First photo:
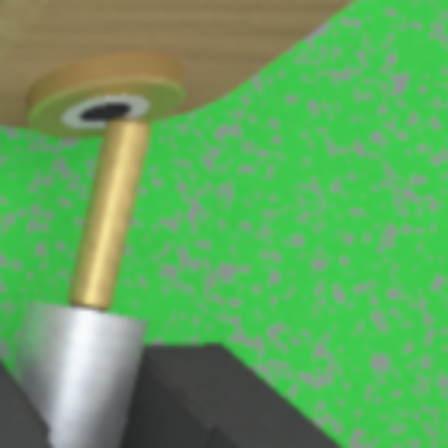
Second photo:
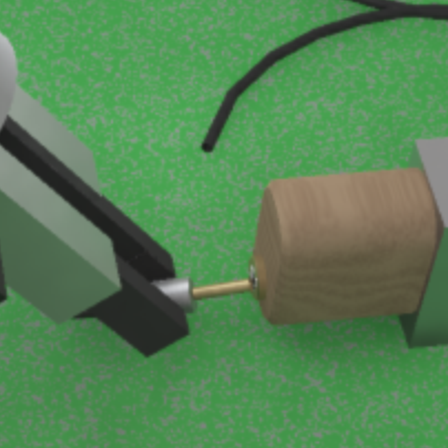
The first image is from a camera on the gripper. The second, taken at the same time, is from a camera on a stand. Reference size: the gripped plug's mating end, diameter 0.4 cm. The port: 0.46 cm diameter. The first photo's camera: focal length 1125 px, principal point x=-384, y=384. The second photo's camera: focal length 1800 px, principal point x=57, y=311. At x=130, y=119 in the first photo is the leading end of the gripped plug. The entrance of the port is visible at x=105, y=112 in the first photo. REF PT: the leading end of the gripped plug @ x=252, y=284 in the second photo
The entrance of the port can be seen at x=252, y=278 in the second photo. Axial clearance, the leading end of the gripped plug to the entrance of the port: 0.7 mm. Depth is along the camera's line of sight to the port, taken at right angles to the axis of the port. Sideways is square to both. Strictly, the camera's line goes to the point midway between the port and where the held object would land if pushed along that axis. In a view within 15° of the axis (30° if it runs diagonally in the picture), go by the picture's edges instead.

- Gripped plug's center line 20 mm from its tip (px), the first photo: x=82, y=330
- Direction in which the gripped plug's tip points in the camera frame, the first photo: [0.16, -0.98, -0.14]
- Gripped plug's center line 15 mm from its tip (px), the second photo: x=202, y=292
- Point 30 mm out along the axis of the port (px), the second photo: x=152, y=287
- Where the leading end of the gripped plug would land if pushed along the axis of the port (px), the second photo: x=254, y=284
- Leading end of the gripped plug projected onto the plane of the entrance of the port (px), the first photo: x=129, y=112

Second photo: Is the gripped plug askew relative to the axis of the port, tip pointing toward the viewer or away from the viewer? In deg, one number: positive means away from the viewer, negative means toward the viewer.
-21

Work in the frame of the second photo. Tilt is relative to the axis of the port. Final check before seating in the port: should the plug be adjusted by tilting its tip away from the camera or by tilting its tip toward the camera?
It should be adjusted by tilting its tip 21° away from the camera.

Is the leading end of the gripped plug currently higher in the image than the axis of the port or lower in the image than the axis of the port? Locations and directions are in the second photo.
Lower

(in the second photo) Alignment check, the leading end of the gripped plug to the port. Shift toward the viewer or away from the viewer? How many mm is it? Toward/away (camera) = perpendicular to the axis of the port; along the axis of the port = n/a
1.4 mm away

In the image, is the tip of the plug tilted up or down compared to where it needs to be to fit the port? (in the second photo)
up

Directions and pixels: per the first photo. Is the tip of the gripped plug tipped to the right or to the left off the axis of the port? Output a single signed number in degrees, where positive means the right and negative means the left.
17

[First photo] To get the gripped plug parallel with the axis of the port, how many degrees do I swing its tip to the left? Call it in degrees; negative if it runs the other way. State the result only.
17
